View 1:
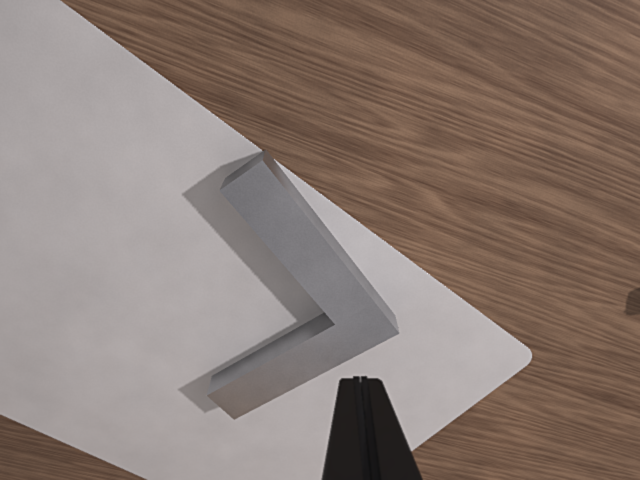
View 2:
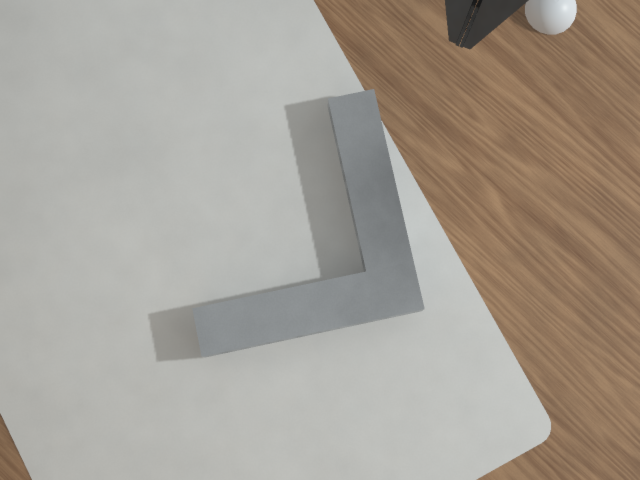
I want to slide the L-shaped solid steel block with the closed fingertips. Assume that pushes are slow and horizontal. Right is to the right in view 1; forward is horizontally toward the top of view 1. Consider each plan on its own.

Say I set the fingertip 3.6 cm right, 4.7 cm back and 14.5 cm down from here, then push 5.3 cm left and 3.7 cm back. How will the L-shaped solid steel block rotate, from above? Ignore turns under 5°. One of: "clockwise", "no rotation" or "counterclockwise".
no rotation

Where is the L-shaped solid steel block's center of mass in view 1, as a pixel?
(300, 309)

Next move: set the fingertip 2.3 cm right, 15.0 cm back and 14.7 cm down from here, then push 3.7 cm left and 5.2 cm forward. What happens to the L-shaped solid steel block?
It slides along with almost no turn.

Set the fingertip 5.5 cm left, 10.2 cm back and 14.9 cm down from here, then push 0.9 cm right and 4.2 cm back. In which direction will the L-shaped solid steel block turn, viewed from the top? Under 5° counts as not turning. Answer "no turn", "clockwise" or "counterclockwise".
counterclockwise

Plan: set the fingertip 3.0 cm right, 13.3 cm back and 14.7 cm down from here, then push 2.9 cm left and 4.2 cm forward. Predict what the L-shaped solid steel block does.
It slides, and turns counterclockwise by about 10° (seen from above).

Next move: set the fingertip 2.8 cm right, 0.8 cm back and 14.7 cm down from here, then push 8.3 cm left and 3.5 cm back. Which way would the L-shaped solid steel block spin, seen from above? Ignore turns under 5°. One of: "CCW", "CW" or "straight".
CCW

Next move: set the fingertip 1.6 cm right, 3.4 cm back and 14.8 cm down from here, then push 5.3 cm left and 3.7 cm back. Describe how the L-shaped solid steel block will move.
It slides, and turns counterclockwise by about 25° (seen from above).

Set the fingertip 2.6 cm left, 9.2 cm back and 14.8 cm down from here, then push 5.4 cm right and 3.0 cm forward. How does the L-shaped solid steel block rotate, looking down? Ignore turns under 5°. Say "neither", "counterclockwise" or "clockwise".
neither

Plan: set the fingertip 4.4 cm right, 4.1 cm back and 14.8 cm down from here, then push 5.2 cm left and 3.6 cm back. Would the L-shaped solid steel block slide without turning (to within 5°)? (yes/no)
yes

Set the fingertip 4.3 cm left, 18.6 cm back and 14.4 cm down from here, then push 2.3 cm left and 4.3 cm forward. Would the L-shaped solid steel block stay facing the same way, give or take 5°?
No

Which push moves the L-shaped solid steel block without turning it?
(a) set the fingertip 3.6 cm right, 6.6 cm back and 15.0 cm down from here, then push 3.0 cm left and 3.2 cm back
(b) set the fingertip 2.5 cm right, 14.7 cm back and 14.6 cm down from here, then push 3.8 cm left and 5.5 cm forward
(b)

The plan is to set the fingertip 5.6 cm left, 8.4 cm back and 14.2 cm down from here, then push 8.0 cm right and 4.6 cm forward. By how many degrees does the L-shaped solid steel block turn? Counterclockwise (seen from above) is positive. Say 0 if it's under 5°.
-26

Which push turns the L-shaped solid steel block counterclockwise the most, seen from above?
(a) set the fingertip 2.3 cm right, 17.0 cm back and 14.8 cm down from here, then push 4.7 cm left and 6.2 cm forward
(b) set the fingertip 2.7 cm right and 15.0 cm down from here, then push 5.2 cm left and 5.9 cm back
(b)
